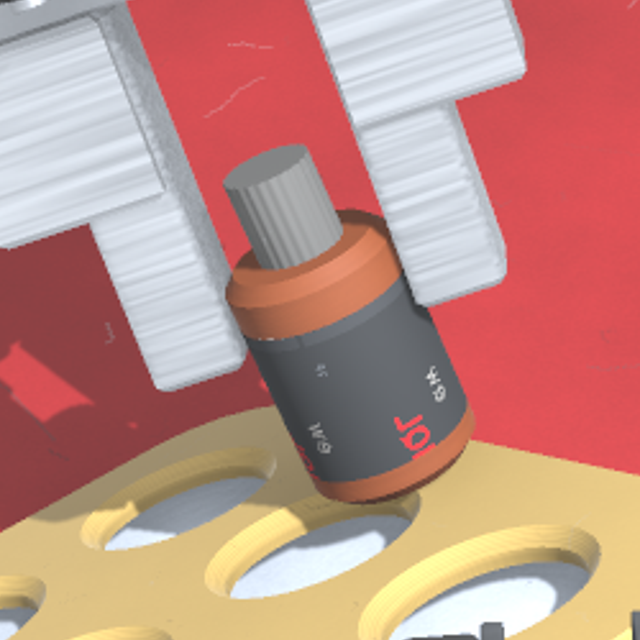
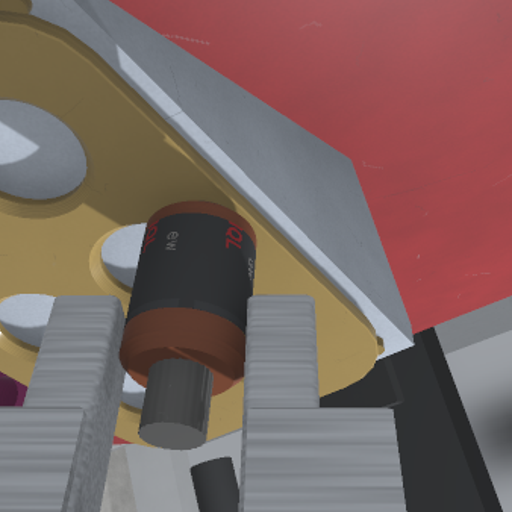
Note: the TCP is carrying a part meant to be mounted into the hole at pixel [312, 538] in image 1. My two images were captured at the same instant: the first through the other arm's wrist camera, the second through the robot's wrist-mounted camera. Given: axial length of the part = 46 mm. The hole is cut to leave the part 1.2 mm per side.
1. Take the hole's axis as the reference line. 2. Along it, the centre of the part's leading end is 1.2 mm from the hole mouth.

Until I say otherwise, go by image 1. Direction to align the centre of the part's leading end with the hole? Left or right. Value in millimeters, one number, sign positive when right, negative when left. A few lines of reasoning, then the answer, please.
Leading end at [399, 462], hole at [312, 538]
Gap along the axis ≈ 1.2 mm
Pushed straight in, it lands at [403, 470]
Its miss has a component of 108.3 px right
Scale that way ≈ 7.57 px/mm
Offset = 108.3 / 7.57 = 14.3 mm
=> -14.3
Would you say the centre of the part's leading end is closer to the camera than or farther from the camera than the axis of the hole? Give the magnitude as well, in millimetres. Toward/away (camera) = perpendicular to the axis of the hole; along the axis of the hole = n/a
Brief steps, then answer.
Image 1: leading end at [399, 462], hole at [312, 538]
Image 2: leading end at [202, 231], hole at [155, 270]
Let g be the gap along the axis, d the offset away from image 1's camera, and s the offset to the right in image 1
s ≈ 14.3 mm
In image 1 it looks 5.0 mm out along the axis: 0.93 g + 0.36 d - 0.01 s = 5.0
In image 2 it looks -9.8 mm out along the axis: 0.74 g - 0.61 d - 0.28 s = -9.8
Solving: g = 1.3 mm, d = 11.0 mm
=> farther, 11.0 mm
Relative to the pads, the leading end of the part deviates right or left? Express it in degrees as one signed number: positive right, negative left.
2
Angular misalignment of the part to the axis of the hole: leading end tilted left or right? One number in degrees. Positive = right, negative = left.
3
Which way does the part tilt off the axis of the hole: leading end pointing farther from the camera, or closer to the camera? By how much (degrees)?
farther, 5°
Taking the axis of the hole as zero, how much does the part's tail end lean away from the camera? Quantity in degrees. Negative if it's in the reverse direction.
-5
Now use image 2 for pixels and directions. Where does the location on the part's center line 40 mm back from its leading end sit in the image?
[177, 404]
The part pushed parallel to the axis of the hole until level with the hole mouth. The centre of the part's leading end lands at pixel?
[202, 227]
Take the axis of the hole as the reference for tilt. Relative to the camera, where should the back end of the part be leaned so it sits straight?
Toward the camera
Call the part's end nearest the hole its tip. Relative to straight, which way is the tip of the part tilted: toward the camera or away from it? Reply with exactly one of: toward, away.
toward
